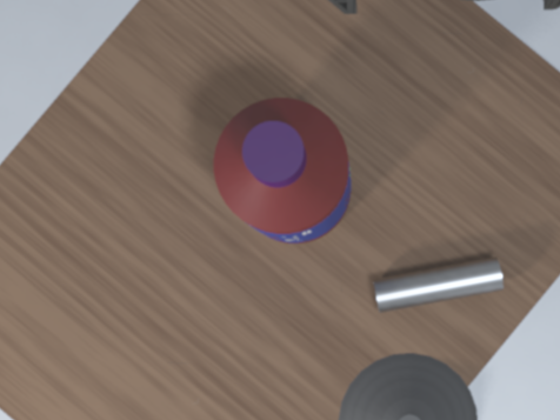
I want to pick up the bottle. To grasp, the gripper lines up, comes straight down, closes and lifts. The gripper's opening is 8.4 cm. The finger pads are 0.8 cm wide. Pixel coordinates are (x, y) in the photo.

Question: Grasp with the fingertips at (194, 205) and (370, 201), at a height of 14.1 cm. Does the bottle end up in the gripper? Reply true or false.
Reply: false
